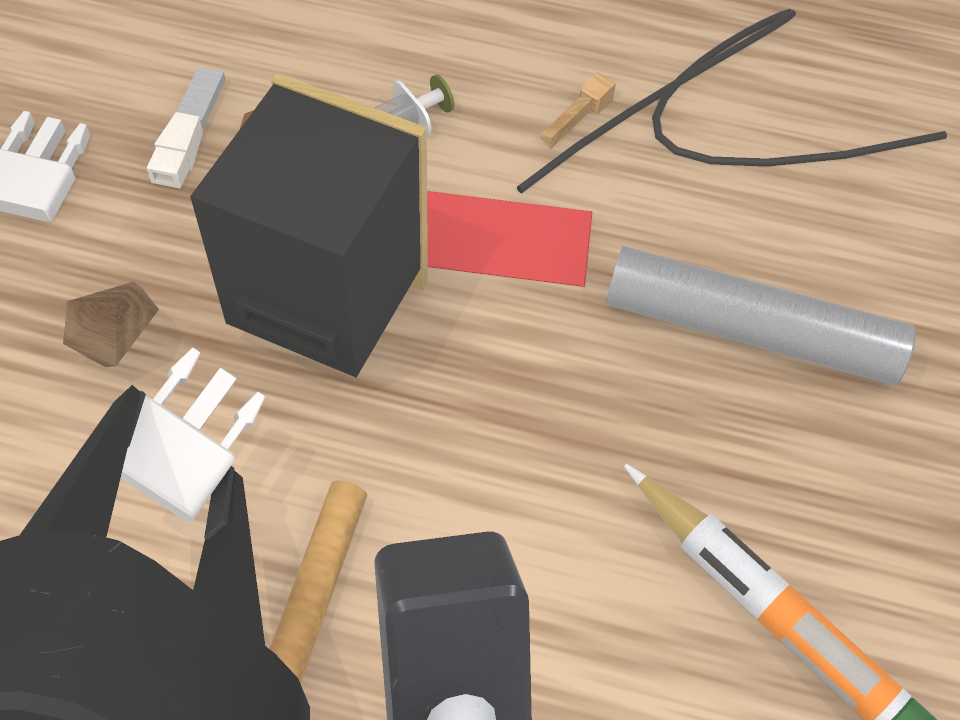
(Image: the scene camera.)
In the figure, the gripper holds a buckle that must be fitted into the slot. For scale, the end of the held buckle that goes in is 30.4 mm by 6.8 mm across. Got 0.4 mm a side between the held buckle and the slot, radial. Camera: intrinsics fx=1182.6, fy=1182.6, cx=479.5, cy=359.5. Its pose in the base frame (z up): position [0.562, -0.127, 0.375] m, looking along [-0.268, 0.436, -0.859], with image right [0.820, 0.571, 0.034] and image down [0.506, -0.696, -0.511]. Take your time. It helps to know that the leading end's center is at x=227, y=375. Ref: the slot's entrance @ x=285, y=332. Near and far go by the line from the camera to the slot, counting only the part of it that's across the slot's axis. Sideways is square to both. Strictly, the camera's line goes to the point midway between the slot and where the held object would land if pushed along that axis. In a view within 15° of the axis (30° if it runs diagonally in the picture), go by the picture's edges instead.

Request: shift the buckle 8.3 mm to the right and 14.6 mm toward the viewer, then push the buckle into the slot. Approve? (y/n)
No. That move goes the wrong way. Tilt the buckle's rear end 3.0° to the right, pivoting on its leading end. Roll it 21.5° anticlockwise, as seen from its rear end. Shift the buckle 8.3 mm to the right and 14.6 mm away from the viewer. Then slide it straight in.

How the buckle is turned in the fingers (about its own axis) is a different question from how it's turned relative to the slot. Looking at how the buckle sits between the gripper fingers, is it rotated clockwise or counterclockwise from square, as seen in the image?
Counterclockwise

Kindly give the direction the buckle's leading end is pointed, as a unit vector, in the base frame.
[-0.14, 0.99, -0.02]

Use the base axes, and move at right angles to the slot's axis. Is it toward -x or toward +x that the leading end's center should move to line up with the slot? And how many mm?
+x, 2.0 mm

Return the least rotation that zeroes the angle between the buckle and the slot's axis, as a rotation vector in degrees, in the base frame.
[1, 0, 3]
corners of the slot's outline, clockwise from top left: x=244, y=309, x=325, y=343, x=327, y=354, x=247, y=321
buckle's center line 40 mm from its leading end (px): x=152, y=476
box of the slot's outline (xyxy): [244, 309, 327, 354]
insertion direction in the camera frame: [0.41, -0.78, 0.48]
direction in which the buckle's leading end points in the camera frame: [0.45, -0.75, 0.48]
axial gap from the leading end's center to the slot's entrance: 30.4 mm
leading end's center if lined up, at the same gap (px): x=240, y=403
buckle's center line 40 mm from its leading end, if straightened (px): x=158, y=480
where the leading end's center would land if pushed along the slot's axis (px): x=274, y=302
